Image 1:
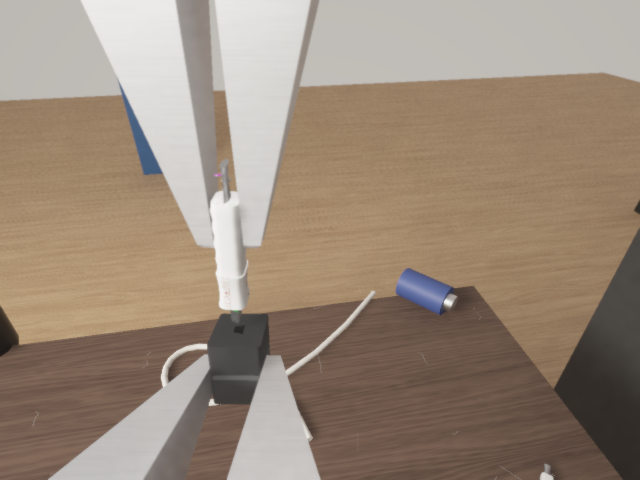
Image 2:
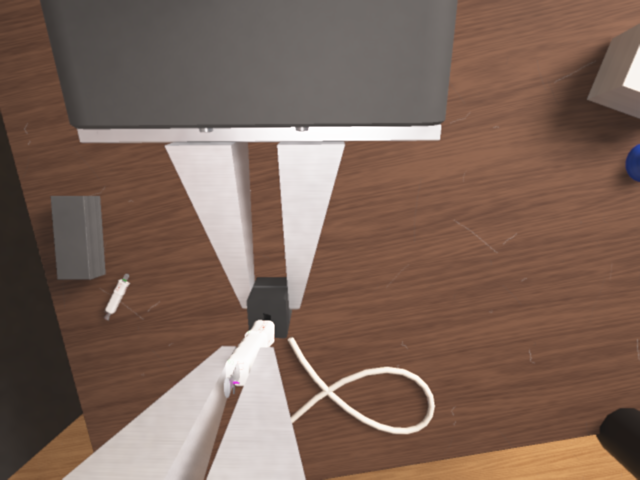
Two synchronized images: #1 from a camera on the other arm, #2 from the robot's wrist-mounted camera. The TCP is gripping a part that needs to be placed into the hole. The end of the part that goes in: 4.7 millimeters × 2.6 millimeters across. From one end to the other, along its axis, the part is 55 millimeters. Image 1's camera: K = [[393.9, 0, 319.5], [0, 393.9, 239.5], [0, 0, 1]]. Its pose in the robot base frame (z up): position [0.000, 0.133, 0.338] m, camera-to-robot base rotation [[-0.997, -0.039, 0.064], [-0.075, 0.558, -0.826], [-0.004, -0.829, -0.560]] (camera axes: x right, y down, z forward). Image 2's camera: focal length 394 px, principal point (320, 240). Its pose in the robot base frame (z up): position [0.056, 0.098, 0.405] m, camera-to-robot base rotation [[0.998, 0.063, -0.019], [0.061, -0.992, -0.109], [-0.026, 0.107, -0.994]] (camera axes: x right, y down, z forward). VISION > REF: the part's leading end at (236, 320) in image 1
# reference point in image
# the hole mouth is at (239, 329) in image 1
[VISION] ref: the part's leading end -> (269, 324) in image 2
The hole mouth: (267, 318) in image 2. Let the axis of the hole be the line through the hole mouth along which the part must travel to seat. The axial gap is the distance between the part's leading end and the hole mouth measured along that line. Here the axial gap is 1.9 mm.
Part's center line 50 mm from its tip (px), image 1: (225, 181)
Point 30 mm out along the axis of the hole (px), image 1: (232, 243)
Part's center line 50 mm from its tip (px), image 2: (232, 379)
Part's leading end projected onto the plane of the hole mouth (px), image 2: (269, 322)
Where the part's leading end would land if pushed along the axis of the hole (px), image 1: (237, 326)
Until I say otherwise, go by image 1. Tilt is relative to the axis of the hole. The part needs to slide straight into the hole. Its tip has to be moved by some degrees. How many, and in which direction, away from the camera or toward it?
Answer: 13 degrees, toward the camera.
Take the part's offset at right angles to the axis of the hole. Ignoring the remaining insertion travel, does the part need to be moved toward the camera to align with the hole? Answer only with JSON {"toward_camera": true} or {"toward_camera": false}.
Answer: {"toward_camera": true}
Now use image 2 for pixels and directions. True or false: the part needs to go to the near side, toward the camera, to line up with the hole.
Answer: True
